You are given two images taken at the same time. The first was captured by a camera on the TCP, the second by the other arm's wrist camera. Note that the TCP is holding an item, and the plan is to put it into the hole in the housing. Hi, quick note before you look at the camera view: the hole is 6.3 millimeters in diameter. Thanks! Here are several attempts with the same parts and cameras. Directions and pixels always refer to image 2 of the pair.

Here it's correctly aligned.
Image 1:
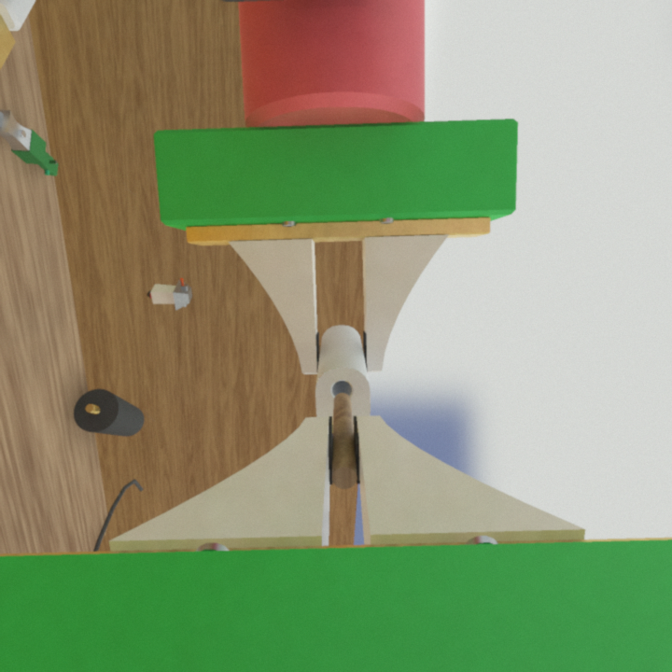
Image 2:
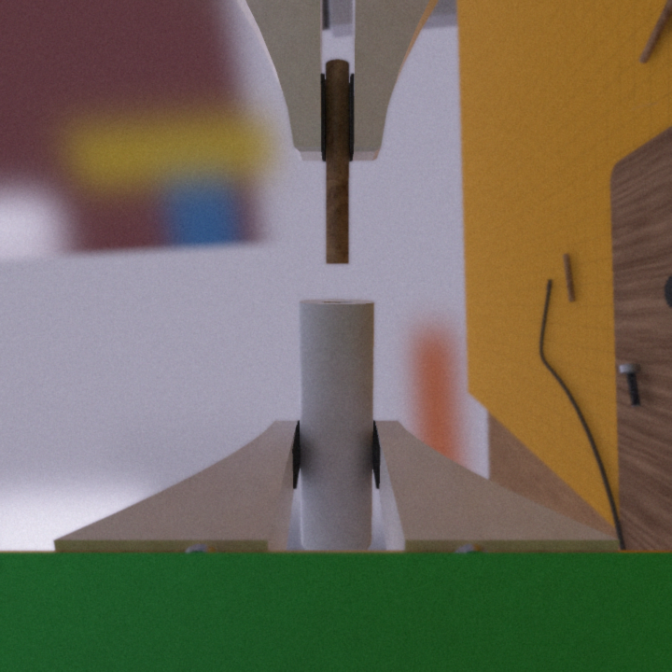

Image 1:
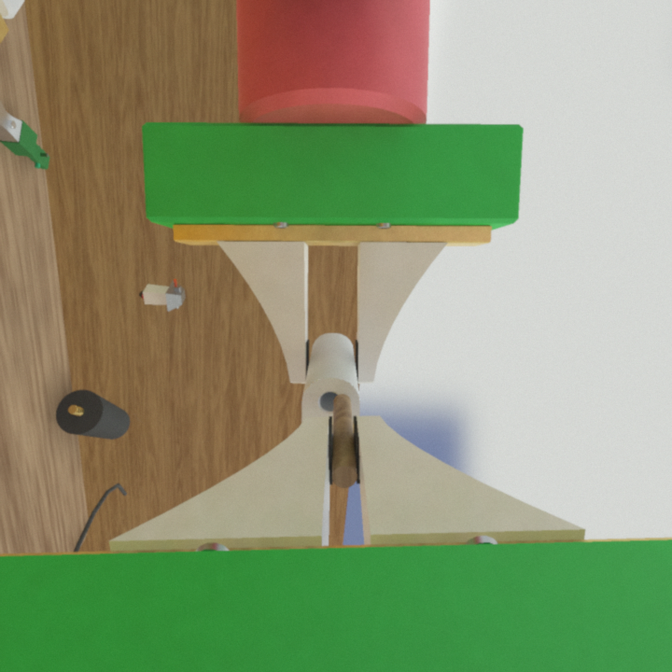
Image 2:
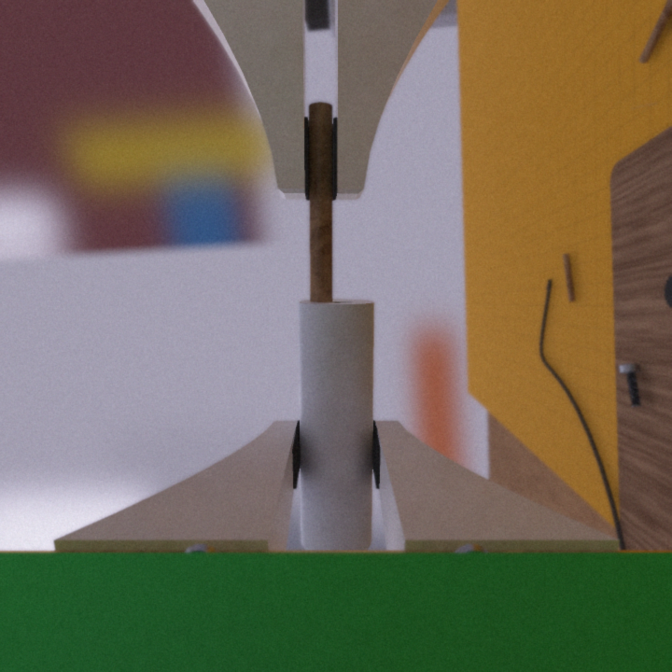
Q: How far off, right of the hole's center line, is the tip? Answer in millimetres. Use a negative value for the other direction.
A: -3.6
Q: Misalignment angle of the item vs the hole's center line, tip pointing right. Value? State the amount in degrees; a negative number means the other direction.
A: 0
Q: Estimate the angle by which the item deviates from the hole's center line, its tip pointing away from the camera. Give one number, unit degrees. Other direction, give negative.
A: 0

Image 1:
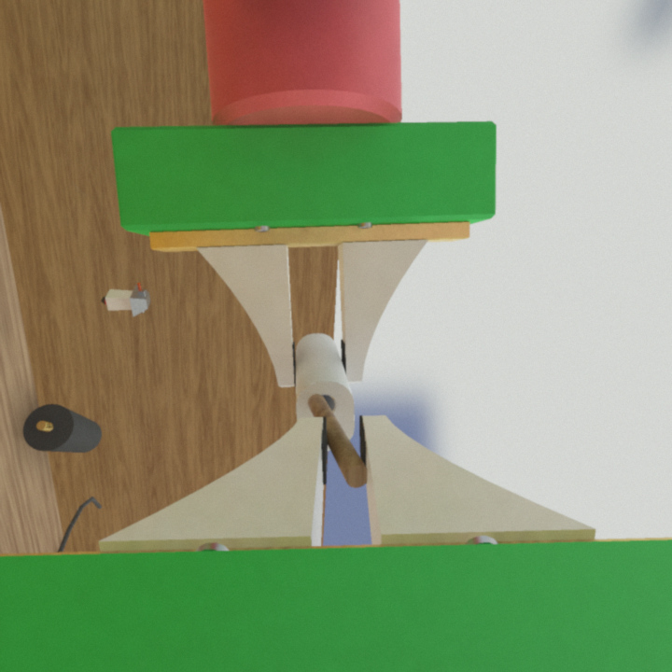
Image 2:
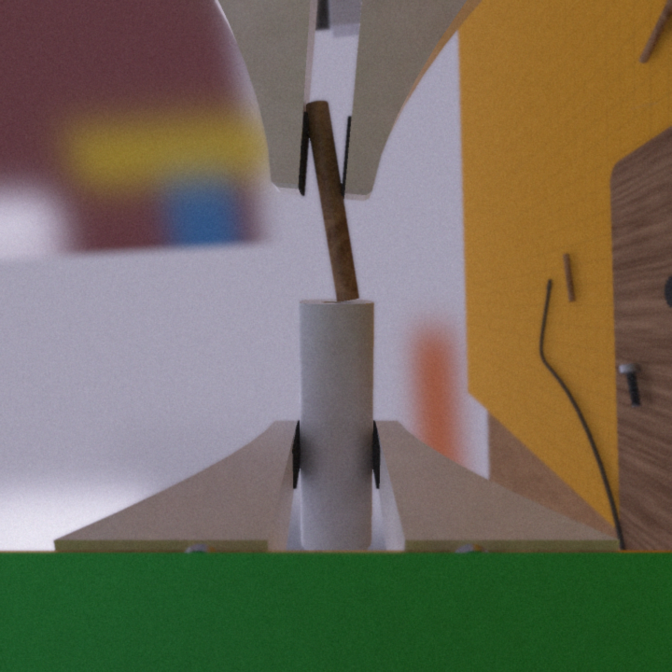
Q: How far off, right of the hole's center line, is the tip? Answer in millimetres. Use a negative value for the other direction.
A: 2.4
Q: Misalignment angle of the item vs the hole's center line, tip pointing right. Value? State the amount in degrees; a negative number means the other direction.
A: 9
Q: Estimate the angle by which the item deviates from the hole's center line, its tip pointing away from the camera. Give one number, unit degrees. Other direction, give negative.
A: 0

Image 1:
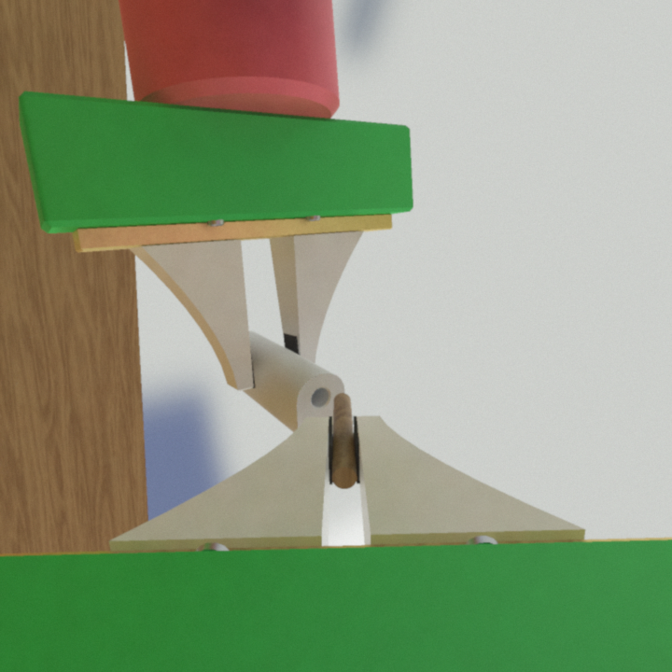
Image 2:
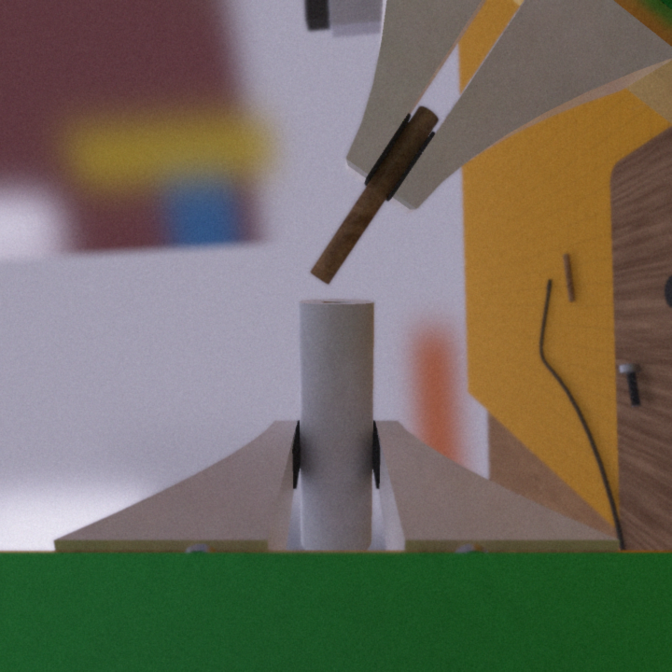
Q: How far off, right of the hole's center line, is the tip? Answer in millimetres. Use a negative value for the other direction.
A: -4.1
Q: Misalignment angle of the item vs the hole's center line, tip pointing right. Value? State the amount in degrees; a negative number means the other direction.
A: -34
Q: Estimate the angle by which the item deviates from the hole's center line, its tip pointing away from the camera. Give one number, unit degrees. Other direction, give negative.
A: 4
